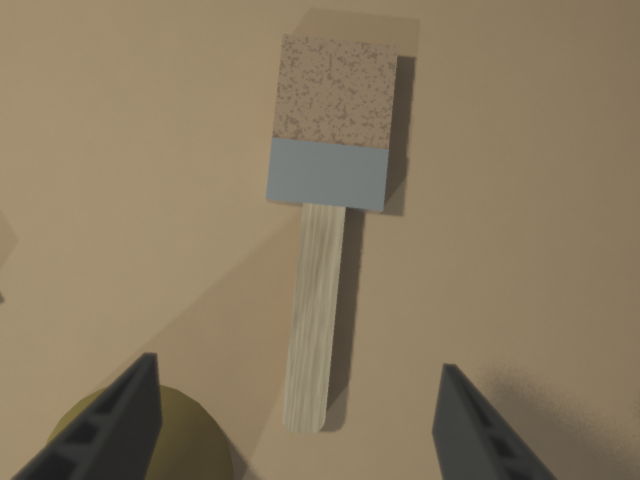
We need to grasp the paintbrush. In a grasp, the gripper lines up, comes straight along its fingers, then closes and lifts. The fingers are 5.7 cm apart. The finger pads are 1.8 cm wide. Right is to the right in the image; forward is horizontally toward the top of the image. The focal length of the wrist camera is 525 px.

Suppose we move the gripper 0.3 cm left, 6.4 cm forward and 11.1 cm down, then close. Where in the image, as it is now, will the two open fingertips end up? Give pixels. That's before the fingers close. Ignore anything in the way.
(227, 173) and (362, 179)

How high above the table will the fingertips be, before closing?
1.1 cm

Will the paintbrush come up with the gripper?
No

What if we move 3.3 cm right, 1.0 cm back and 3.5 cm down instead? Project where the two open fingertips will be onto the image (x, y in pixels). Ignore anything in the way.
(319, 392) and (526, 400)

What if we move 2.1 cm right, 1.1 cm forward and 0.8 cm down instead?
(266, 331) and (521, 341)

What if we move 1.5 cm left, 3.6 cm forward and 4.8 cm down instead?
(154, 229) and (345, 237)

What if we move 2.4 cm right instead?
(278, 388) and (552, 398)
